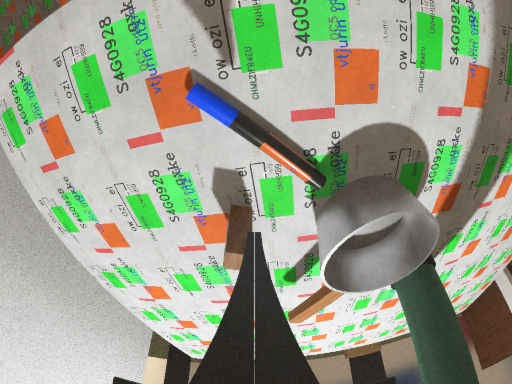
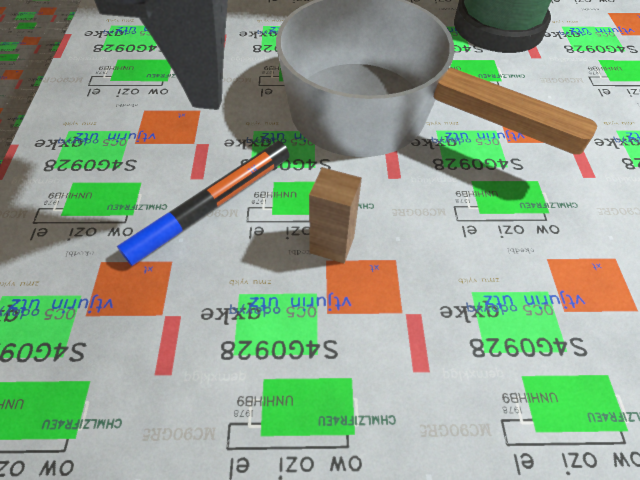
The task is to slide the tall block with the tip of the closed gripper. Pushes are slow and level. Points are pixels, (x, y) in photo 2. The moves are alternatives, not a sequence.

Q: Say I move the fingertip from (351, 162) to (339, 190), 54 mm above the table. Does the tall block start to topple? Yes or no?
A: Yes

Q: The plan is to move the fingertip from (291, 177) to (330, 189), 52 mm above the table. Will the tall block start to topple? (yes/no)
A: yes
